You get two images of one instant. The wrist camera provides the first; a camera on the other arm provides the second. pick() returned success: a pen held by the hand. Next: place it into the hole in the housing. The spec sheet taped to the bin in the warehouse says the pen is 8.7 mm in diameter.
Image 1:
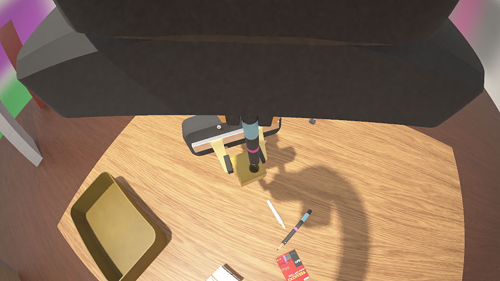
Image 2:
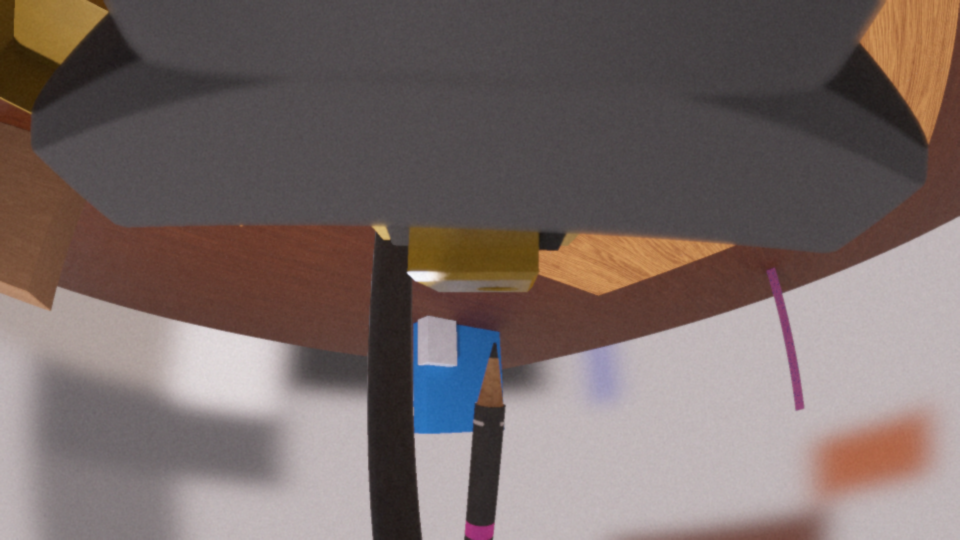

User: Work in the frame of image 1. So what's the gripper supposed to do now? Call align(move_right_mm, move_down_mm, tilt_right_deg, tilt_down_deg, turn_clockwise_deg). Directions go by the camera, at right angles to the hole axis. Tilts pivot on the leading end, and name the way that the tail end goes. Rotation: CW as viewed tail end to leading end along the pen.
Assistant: align(-0.2, -2.4, 4, -1, 0)
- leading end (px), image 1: [255, 166]
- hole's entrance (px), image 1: [254, 167]
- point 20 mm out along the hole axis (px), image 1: [255, 162]
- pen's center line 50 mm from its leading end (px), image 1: [253, 148]
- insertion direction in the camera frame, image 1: [-0.02, 0.39, 0.92]
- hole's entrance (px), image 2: [497, 289]
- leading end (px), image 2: [494, 342]
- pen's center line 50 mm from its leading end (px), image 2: [481, 508]
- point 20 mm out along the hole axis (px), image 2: [497, 362]
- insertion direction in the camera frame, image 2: [0.01, -0.99, 0.16]
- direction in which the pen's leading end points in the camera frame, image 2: [0.07, -0.98, 0.17]
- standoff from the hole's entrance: 14.6 mm
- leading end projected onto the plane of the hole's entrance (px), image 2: [495, 289]
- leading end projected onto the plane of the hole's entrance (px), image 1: [254, 169]
